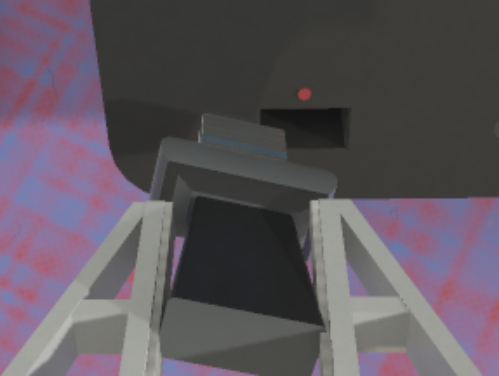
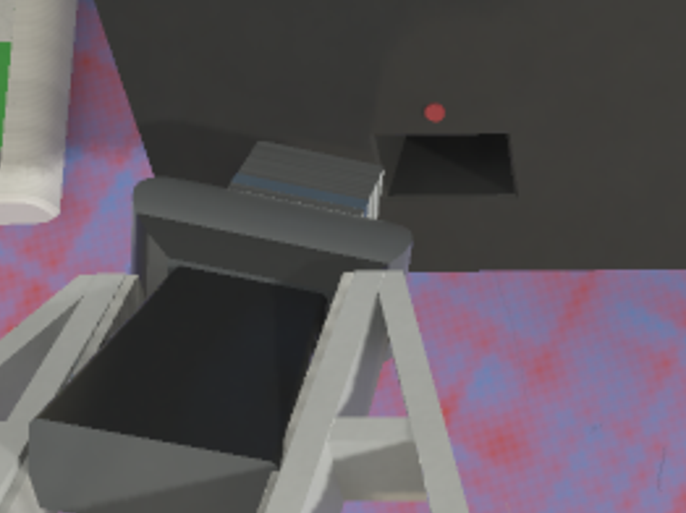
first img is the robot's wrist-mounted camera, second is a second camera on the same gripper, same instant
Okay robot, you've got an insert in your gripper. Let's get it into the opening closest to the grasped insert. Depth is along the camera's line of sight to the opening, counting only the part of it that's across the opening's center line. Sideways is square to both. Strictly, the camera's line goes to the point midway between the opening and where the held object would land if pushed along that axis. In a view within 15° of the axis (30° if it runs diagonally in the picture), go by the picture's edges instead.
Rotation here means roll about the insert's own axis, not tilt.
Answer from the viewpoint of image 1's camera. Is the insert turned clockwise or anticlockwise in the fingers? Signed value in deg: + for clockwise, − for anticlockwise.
15
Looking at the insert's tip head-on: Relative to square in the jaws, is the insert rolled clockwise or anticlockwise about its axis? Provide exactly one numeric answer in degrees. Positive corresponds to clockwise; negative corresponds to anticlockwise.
-15
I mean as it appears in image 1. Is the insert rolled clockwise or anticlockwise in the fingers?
Clockwise
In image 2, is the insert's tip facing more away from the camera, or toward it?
Away
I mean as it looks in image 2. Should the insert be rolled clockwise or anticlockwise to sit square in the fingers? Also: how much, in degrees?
Anticlockwise, 15°
